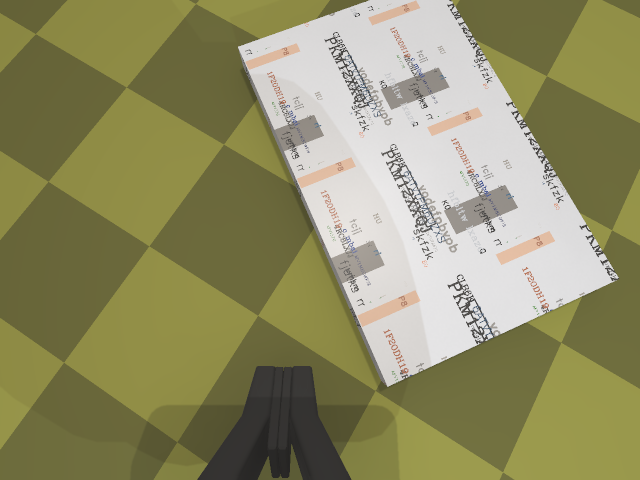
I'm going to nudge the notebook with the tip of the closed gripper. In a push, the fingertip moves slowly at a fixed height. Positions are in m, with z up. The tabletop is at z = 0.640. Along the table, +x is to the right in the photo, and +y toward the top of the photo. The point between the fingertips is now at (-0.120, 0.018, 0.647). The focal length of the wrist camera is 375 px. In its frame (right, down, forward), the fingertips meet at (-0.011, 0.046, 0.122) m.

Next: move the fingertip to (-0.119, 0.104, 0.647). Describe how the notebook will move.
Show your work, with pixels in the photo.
The push goes from (285, 382) to (293, 138).
In the photo, it goes mostly up.
The center of mass is at (411, 161).
The push's line passes left of the center of mass.
Pushing up, left of the center of mass, turns it clockwise.
Answer: It slides, and turns clockwise by about 10° (seen from above).
